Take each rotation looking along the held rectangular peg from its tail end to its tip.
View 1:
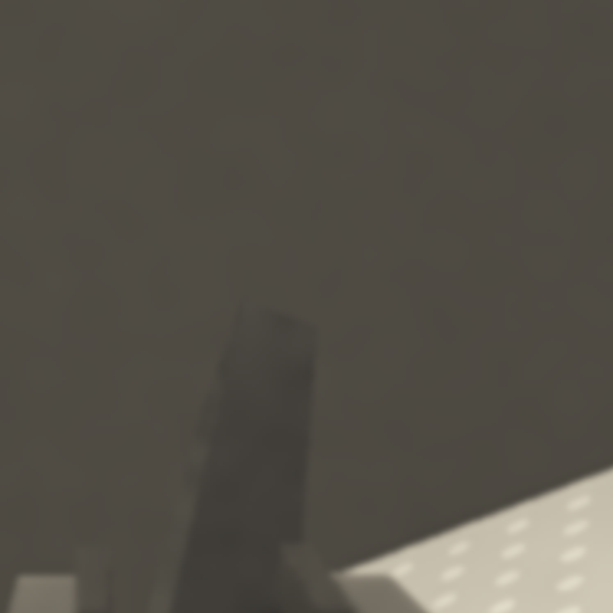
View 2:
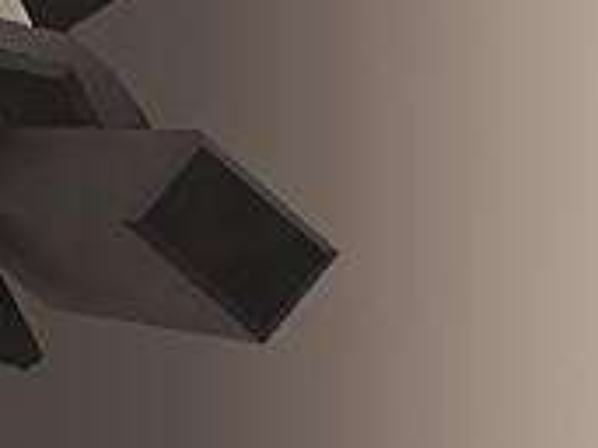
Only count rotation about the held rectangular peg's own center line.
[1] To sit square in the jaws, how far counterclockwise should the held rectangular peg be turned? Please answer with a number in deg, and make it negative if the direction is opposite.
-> 19

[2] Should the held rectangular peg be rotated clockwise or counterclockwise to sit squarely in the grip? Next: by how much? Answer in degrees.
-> counterclockwise, 19°
